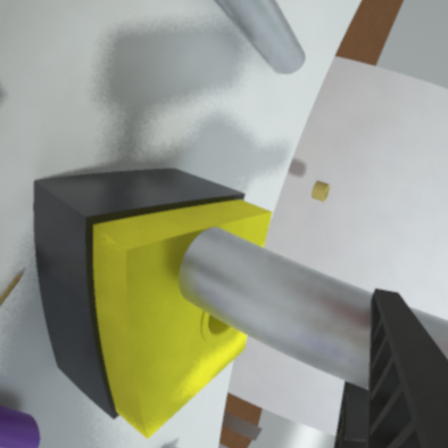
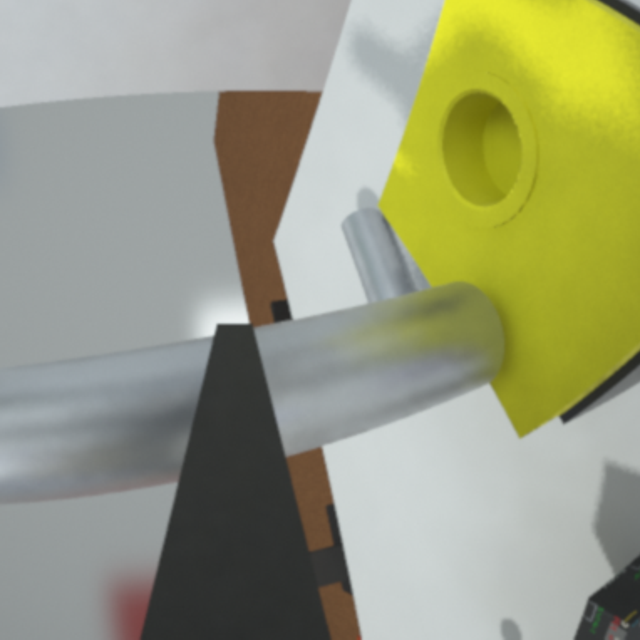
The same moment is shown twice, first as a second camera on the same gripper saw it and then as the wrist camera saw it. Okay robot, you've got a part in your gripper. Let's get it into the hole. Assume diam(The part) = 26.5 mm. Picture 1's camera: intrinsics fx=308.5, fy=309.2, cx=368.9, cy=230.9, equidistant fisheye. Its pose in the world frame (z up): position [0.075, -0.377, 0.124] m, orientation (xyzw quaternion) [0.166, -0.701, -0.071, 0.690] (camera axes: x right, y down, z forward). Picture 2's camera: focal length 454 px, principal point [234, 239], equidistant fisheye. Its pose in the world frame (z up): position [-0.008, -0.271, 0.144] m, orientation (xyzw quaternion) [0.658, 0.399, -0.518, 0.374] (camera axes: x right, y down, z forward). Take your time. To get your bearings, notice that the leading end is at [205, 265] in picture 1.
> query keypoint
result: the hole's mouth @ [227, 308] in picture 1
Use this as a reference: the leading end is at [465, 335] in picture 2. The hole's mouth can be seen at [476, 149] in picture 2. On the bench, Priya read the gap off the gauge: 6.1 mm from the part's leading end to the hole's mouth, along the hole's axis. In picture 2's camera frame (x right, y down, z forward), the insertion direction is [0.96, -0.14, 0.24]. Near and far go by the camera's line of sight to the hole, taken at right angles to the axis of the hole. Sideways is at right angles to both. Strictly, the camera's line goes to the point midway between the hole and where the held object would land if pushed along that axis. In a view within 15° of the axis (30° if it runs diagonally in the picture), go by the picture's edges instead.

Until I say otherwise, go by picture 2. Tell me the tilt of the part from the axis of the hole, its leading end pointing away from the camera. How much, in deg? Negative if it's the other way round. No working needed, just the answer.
0.0
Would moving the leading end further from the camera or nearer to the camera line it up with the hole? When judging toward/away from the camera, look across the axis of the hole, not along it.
Nearer
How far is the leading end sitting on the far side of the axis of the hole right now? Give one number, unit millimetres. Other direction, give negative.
10
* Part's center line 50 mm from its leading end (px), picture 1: [344, 330]
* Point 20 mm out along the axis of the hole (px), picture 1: [264, 328]
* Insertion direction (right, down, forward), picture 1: [-0.93, -0.34, 0.12]
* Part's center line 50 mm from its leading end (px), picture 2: [271, 391]
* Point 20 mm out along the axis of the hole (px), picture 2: [411, 153]
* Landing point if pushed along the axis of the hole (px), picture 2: [482, 329]
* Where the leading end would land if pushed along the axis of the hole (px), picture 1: [192, 258]
